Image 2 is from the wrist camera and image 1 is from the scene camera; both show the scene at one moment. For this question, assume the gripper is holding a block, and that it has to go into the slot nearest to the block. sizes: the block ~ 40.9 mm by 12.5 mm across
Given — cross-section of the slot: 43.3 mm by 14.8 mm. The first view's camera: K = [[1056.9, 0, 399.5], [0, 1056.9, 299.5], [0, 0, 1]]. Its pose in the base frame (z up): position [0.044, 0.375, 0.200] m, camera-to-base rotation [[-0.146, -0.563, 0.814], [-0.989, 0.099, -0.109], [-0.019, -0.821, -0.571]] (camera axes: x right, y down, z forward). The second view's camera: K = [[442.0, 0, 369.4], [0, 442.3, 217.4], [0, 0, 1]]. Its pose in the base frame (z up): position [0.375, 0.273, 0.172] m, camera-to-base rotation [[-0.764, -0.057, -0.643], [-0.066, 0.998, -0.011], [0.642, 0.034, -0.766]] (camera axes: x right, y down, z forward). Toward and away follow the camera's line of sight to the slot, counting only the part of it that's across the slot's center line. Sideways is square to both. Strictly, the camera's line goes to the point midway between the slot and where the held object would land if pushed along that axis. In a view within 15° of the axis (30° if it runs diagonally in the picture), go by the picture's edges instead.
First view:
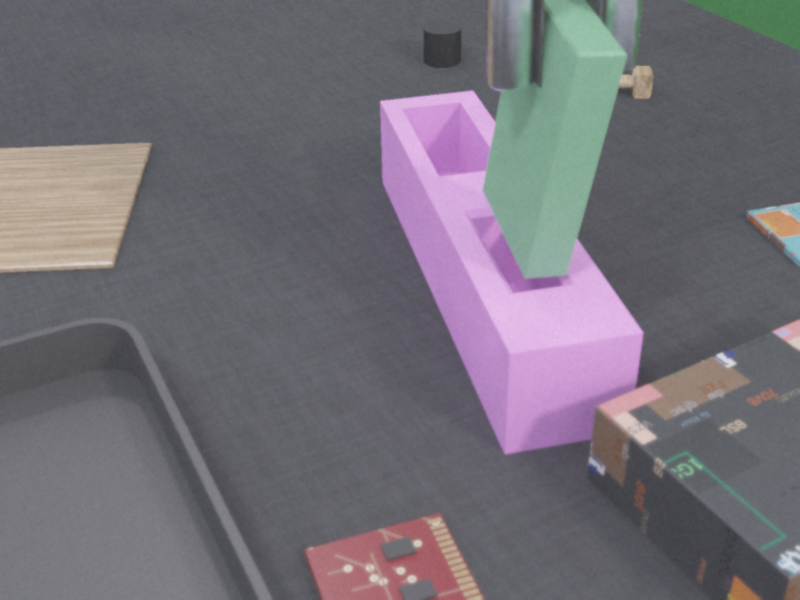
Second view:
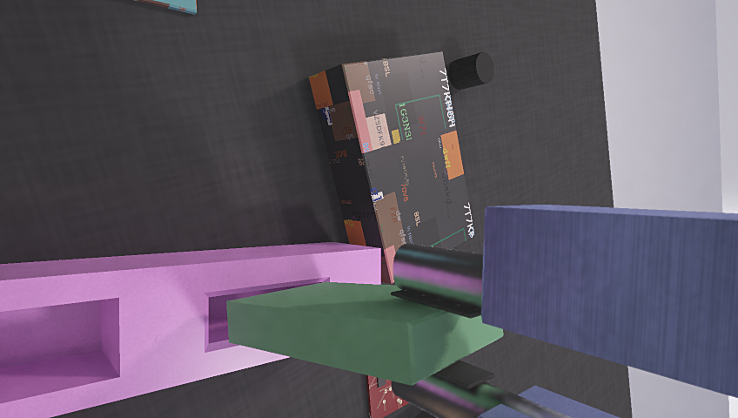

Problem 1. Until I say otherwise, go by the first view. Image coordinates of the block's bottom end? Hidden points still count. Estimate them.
[522, 232]

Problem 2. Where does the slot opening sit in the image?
[515, 245]

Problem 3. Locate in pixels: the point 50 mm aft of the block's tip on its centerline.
[556, 82]

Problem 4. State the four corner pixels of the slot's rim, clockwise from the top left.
[471, 212], [517, 206], [565, 281], [514, 289]

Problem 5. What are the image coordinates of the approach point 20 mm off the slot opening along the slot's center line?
[518, 185]

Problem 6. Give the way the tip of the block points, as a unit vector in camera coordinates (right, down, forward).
[-0.10, 0.74, 0.66]

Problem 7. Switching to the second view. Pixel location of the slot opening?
[273, 311]

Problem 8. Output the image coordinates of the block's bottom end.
[281, 308]

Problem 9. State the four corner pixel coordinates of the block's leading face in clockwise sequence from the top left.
[227, 302], [323, 283], [325, 313], [229, 339]

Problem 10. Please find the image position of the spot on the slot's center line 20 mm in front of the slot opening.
[303, 323]

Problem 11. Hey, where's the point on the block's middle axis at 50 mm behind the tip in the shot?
[397, 323]

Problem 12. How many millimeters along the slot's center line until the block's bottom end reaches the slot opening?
4.5 mm

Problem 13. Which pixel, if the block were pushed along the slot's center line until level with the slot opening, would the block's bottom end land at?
[275, 306]

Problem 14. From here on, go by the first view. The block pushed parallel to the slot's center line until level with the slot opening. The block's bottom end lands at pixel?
[521, 245]

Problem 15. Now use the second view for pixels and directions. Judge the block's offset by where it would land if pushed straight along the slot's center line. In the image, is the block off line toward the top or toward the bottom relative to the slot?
Toward the top

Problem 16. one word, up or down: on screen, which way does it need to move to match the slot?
down

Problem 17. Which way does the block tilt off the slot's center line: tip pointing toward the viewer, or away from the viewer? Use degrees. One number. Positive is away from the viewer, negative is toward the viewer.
-5

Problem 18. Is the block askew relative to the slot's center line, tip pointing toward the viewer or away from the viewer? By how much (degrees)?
toward, 5°

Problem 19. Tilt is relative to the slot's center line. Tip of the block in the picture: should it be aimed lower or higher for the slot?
higher

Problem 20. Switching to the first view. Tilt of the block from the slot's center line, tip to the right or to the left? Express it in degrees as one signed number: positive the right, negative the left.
-8

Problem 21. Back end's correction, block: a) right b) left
b
